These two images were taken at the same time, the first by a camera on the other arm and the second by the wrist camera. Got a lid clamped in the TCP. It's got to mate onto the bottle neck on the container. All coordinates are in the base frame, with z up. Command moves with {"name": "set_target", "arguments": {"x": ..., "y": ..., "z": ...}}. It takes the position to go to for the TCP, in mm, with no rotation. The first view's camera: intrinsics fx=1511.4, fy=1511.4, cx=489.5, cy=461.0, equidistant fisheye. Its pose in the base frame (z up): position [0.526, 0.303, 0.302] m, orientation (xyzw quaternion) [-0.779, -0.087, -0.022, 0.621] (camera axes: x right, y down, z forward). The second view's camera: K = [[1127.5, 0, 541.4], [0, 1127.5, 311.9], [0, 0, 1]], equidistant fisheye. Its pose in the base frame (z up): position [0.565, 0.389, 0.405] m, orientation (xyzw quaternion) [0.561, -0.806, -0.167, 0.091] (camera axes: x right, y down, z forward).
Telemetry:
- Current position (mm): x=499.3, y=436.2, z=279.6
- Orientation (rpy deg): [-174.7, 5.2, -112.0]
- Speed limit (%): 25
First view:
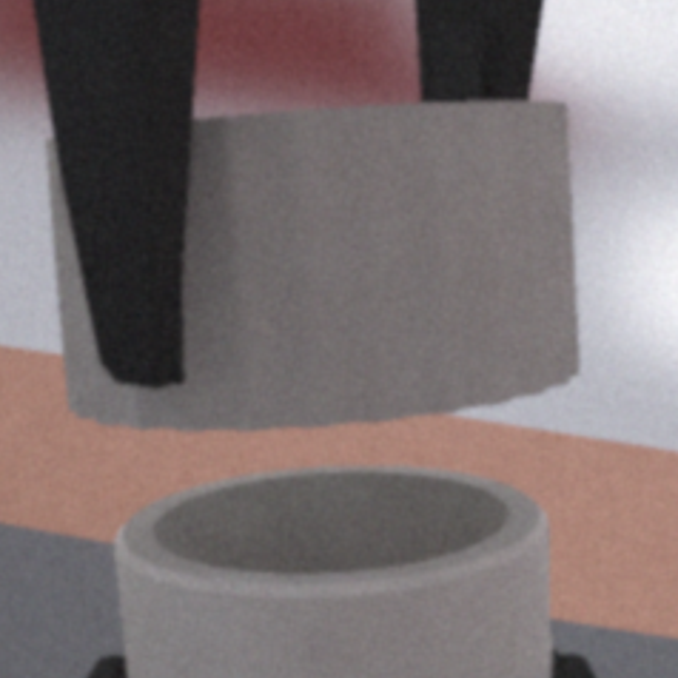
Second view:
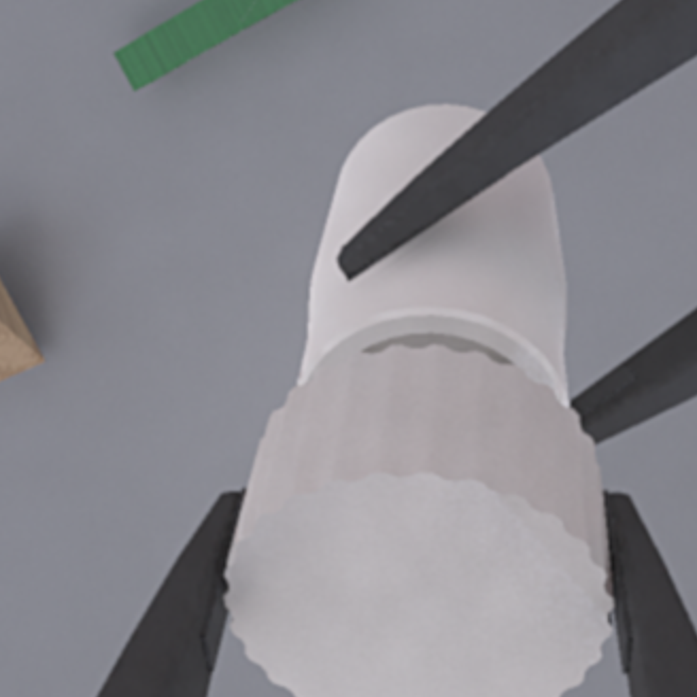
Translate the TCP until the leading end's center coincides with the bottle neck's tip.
{"name": "set_target", "arguments": {"x": 501.4, "y": 436.6, "z": 267.0}}

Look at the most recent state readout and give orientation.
[-174.7, 5.2, -112.0]
